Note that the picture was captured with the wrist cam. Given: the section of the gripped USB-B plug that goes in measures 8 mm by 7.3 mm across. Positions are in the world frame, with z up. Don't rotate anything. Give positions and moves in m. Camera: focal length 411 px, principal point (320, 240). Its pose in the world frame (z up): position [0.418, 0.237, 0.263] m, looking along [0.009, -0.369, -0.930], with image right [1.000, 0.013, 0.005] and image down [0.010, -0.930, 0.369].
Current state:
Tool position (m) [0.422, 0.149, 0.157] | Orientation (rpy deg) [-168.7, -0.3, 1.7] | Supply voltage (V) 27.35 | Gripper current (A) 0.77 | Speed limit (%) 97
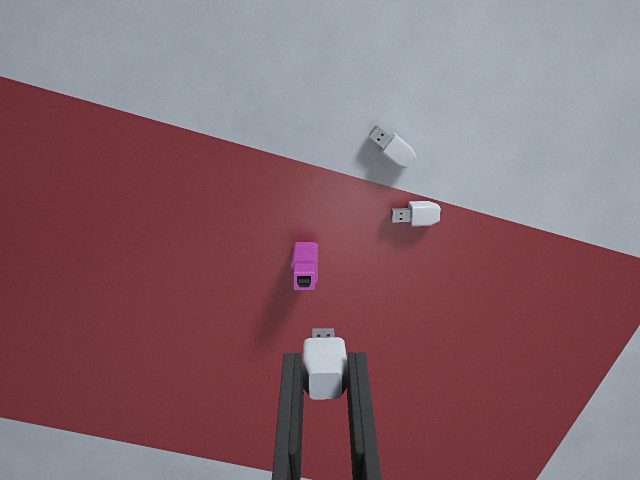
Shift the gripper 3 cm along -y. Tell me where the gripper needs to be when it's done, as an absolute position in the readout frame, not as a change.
[0.422, 0.119, 0.157]

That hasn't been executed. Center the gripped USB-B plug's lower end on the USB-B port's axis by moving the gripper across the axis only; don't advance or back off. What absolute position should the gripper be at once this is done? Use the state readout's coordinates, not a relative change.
[0.412, 0.126, 0.157]
